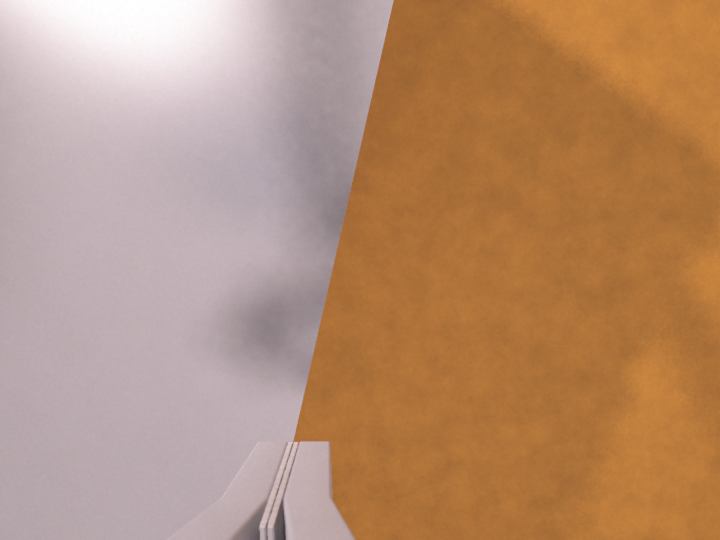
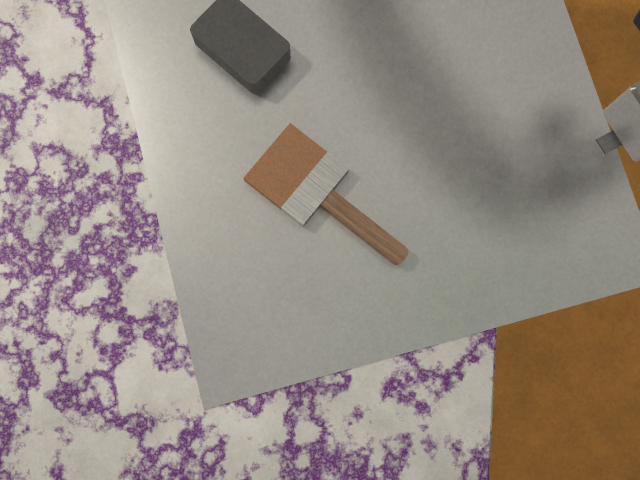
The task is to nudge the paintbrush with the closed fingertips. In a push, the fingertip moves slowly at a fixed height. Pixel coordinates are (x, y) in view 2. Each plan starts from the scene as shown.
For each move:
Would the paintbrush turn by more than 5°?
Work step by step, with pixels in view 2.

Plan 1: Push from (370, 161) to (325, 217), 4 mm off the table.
Center of mass: (317, 191)
Looking along the push, its line passes 20 mm left of the center of mass.
Pushing on the left turns it clockwise.
Answer: Yes.

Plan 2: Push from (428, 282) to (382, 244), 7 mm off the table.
Center of mass: (317, 191)
Looking along the push, its line passes 1 mm right of the center of mass.
That leaves almost no lever to turn it.
Answer: No.

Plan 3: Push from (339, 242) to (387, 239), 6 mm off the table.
Center of mass: (317, 191)
Looking along the push, its line passes 49 mm right of the center of mass.
Pushing on the right turns it counterclockwise.
Answer: Yes.

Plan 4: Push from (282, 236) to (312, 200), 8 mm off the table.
Center of mass: (317, 191)
Looking along the push, its line passes 2 mm right of the center of mass.
That leaves almost no lever to turn it.
Answer: No.

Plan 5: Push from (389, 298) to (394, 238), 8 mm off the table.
Center of mass: (317, 191)
Looking along the push, its line passes 75 mm right of the center of mass.
Pushing on the right turns it counterclockwise.
Answer: Yes.
